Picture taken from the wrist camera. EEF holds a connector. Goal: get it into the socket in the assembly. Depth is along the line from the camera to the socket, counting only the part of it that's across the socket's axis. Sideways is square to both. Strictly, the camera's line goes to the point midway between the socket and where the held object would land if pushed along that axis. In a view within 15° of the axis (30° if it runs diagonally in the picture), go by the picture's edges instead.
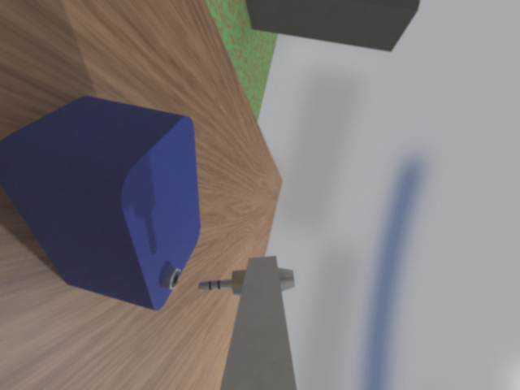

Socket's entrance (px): [175, 279]
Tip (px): [199, 286]
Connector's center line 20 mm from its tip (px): [248, 282]
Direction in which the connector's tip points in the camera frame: [-0.99, 0.10, 0.06]
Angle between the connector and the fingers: 90°
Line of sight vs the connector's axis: 74°
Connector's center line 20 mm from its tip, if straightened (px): [247, 299]
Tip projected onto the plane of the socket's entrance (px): [174, 279]
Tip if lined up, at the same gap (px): [200, 286]
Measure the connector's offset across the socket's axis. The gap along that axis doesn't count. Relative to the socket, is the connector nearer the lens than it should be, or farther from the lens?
Nearer
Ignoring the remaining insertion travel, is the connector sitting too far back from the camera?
No.
